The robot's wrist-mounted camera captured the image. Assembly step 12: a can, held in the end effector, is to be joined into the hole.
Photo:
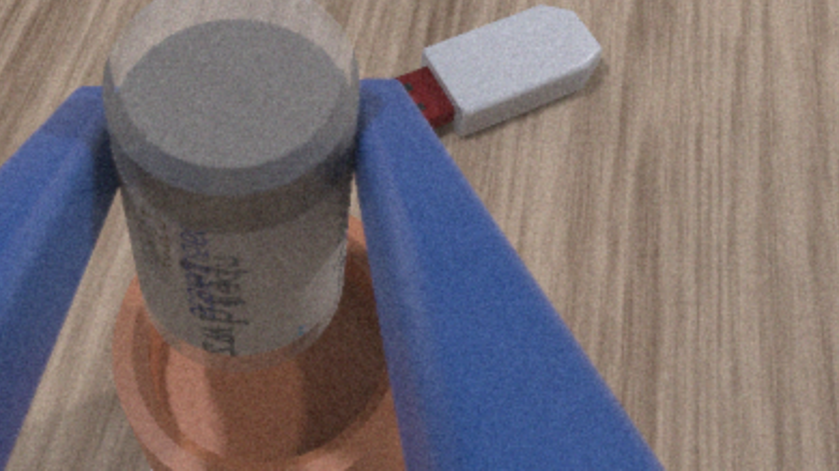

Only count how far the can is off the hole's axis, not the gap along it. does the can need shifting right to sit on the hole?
yes
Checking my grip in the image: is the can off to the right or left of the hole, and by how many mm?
Left, 1.2 mm
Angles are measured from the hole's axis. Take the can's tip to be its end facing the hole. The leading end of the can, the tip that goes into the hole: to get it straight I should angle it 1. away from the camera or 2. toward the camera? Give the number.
2
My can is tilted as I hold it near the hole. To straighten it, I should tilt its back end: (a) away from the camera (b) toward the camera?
a
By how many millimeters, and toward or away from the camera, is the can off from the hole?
2.8 mm away from the camera.
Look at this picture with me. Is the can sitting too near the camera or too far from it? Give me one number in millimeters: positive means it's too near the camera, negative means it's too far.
-2.8 mm
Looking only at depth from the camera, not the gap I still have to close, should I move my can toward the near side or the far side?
Toward the near side.
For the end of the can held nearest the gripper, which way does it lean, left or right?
right
